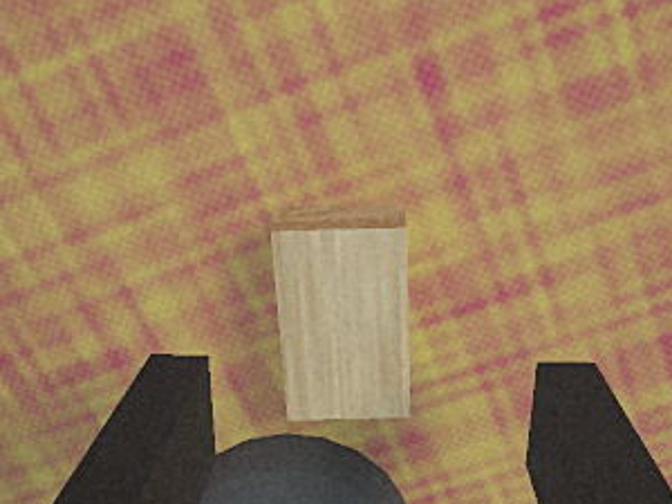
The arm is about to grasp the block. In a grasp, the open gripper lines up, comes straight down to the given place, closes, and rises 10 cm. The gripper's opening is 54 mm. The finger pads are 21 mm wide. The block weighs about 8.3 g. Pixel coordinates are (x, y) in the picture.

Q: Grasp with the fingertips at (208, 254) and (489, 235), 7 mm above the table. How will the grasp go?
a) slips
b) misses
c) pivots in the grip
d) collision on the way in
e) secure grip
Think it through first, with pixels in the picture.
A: Way in: clear.
The fingers overlap it by 7 mm from their tips.
Width at the pads: 24 mm
Once gripped, the pads press on it head-on.
Weight: about 8.3 g
Center of mass: (346, 310), 14 mm horizontally from the middle of where it's gripped
The pads can hold that.
Answer: e
